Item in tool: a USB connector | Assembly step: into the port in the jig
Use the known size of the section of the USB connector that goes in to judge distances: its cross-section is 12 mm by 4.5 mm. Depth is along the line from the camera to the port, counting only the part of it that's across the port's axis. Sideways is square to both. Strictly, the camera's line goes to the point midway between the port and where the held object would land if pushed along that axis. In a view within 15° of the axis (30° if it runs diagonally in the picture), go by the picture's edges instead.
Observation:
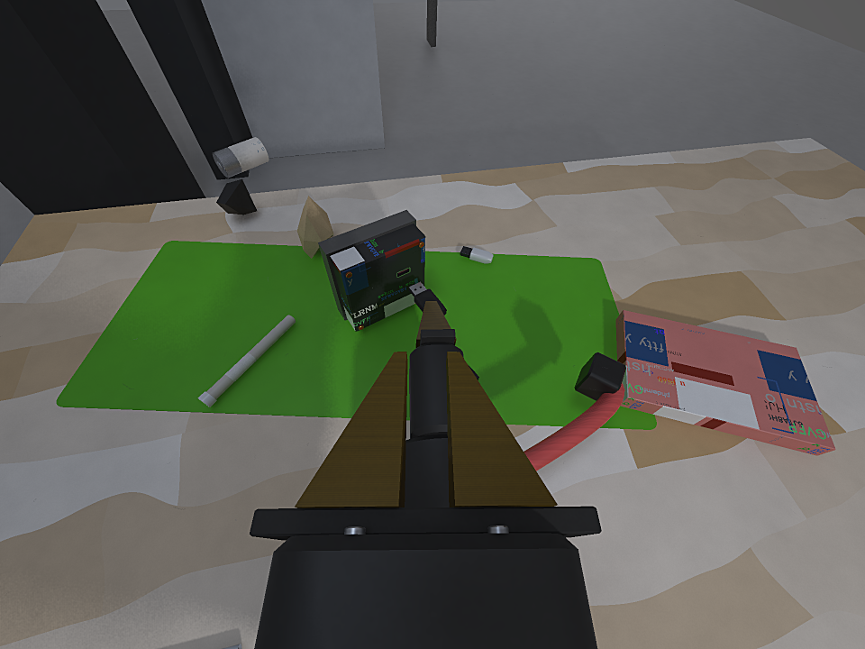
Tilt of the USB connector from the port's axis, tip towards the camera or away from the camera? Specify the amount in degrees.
0°
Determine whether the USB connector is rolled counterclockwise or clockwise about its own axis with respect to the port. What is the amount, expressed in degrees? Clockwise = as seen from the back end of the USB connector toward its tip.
Hard to tell from this view: somewhere between 8° clockwise and 20° counterclockwise. A closer look or another angle would help.
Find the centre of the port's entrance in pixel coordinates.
(403, 272)
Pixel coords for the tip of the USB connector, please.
(414, 285)
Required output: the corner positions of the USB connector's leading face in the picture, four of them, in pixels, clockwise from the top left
(408, 286), (420, 281), (420, 285), (408, 290)
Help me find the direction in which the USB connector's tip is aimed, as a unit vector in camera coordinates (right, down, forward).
[-0.54, -0.69, 0.48]
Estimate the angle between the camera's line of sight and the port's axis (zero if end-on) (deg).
52°
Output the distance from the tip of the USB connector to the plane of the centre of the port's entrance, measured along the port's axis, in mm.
18.9 mm
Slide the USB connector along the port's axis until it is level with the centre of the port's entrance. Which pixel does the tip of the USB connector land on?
(403, 272)
